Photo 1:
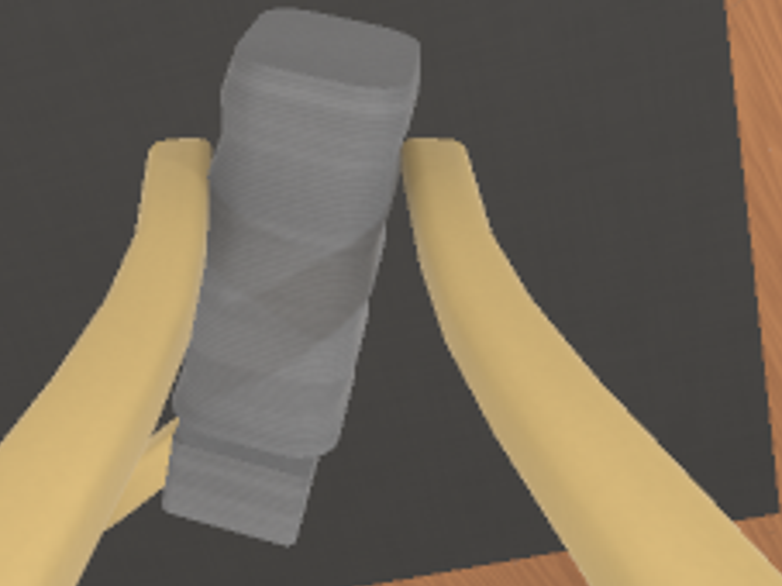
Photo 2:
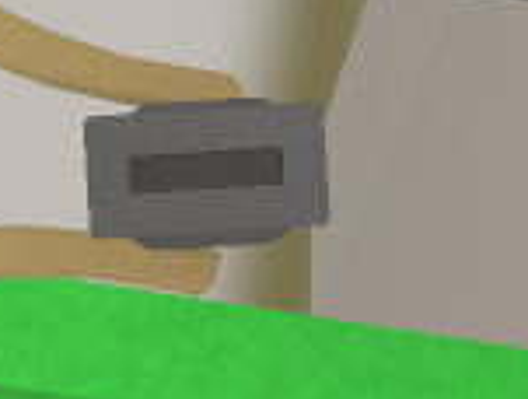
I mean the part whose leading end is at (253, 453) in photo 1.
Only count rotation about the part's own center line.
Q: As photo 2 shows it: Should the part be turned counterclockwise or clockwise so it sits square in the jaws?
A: clockwise
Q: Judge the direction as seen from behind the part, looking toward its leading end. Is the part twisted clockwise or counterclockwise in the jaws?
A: clockwise
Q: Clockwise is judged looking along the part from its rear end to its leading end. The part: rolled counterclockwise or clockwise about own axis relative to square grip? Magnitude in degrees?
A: clockwise, 11.9°
